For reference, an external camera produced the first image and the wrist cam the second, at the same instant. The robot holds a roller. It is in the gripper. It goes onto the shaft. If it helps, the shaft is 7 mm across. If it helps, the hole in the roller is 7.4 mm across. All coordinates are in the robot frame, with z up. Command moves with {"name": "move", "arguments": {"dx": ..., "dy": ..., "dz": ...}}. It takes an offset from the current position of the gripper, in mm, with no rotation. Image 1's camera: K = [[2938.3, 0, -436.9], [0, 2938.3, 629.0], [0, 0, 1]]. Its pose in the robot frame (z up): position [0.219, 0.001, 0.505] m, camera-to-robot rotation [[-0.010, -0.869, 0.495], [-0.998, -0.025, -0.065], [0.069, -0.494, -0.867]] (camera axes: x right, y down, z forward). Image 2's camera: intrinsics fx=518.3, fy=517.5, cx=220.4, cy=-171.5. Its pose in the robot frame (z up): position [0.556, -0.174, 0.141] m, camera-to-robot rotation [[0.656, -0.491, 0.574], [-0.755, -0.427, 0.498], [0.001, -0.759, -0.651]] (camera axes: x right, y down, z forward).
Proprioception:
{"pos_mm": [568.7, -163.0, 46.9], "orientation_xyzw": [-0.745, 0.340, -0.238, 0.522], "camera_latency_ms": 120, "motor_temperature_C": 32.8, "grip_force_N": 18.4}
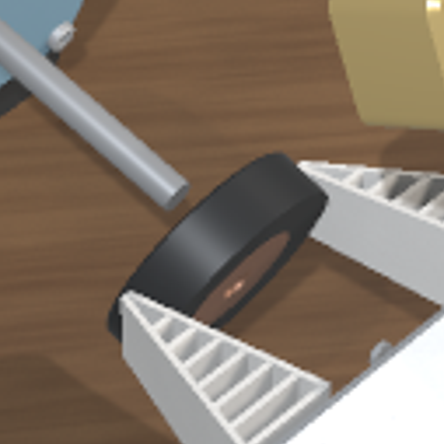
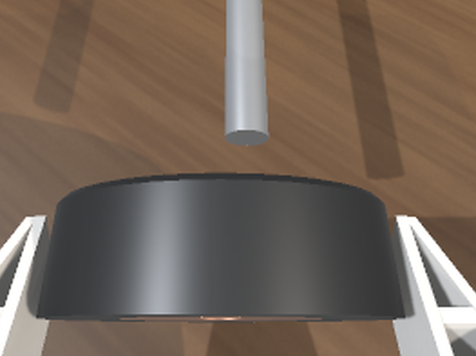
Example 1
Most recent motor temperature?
32.8 C
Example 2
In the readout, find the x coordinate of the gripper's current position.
568.7
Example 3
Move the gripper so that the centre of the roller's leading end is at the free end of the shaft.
{"name": "move", "arguments": {"dx": 9.4, "dy": 2.6, "dz": 2.1}}
